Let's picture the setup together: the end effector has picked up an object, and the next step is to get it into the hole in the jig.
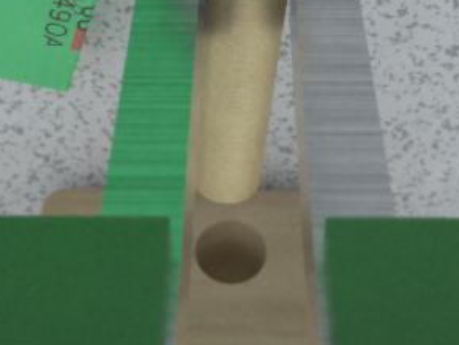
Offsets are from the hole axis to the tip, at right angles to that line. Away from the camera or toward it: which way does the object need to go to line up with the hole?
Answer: away

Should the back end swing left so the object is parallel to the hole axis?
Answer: Yes

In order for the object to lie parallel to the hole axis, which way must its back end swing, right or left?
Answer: Left

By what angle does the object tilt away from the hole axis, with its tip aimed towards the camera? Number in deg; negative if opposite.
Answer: 2

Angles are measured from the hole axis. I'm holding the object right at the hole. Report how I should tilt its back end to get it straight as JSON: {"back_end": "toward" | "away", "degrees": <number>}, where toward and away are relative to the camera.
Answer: {"back_end": "toward", "degrees": 2}

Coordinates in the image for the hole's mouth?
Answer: (230, 251)

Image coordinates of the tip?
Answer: (225, 175)

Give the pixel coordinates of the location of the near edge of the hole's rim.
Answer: (229, 284)

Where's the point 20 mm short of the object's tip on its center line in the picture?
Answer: (233, 104)

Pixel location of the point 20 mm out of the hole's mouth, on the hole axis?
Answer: (233, 197)

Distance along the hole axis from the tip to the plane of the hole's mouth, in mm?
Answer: 32 mm

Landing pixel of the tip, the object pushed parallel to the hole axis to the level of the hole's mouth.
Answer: (221, 265)

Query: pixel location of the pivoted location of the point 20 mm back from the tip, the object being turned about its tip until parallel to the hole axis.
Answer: (229, 107)
